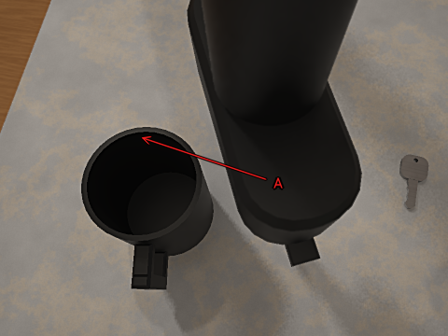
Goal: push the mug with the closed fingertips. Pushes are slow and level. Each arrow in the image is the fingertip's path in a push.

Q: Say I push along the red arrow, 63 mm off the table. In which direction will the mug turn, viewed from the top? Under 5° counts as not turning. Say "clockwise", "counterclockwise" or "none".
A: counterclockwise
